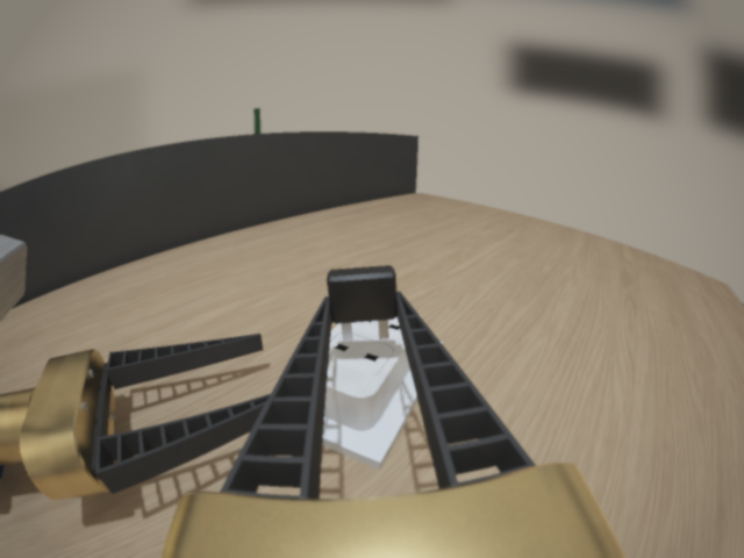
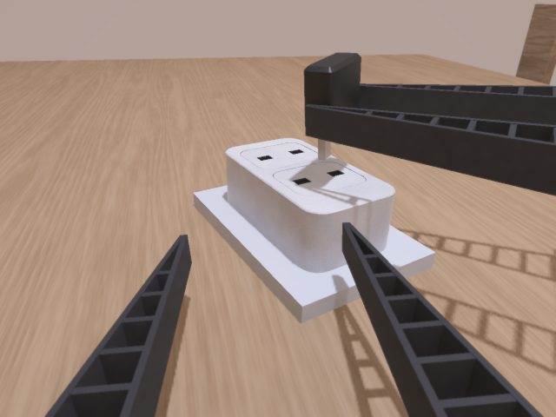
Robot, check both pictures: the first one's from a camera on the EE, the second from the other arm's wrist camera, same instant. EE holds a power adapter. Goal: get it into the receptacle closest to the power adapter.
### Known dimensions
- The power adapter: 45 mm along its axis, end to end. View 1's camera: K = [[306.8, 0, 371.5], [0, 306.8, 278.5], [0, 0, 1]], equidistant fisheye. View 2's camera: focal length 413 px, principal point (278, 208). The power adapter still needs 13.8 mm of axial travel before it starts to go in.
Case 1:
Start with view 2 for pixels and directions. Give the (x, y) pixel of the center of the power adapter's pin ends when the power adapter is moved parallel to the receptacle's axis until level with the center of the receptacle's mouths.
(330, 174)

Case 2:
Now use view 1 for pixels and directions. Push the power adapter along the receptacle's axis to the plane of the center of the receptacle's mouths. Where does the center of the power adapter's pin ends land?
(365, 356)

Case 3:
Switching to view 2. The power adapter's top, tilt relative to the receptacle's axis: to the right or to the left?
Left

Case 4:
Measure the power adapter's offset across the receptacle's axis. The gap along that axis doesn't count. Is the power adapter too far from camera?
Yes

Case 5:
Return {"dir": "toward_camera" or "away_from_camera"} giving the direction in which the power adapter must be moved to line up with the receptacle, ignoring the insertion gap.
{"dir": "toward_camera"}

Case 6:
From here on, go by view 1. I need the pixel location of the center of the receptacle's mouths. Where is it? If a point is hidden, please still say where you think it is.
(356, 352)

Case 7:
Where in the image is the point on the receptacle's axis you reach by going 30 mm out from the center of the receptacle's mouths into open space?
(355, 313)

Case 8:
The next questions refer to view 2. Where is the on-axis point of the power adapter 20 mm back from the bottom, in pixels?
(333, 112)

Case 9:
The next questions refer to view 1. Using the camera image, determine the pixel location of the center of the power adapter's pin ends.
(366, 339)

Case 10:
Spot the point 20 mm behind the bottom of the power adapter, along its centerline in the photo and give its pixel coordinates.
(363, 310)

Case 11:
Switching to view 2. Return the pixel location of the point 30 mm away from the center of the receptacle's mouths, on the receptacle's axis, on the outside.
(322, 121)

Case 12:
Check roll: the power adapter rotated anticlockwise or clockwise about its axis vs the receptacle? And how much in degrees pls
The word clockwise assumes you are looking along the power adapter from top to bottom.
Anticlockwise, 30 degrees

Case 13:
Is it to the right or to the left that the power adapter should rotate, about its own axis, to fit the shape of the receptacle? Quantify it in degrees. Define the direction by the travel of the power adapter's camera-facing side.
Left, 30 degrees

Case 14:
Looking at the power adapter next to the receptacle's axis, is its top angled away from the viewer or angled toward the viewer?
Toward

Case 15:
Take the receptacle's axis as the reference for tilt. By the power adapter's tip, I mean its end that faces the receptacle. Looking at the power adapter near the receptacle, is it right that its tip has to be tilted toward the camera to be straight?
Yes

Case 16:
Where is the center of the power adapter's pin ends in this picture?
(332, 150)

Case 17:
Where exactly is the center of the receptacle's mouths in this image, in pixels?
(319, 177)

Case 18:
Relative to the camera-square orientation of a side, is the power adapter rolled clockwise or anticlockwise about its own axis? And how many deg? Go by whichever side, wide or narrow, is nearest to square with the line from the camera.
Clockwise, 23 degrees

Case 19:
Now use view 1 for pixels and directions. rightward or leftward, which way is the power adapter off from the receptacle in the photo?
rightward

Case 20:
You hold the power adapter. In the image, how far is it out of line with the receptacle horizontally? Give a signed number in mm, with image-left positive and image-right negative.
-6.3 mm
